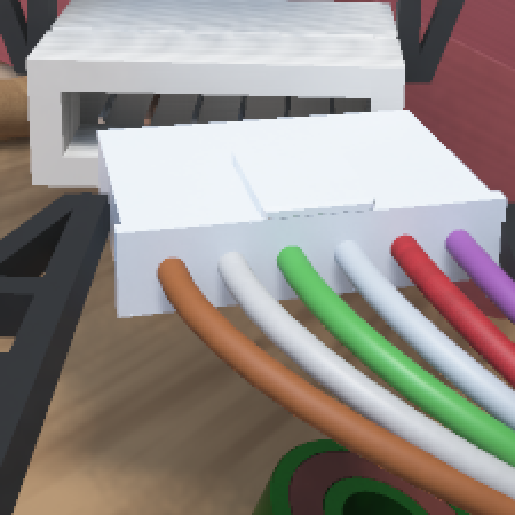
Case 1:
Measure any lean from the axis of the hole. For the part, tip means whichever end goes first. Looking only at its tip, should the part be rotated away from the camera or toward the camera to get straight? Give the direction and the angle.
Toward the camera, 3°
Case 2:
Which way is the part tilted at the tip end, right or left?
Left
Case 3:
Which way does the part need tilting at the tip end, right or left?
Right
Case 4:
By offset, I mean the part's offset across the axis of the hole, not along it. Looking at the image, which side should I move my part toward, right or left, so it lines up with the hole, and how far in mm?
Left, 6 mm
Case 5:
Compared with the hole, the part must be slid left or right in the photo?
Left
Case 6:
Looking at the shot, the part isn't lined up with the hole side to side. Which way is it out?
Right
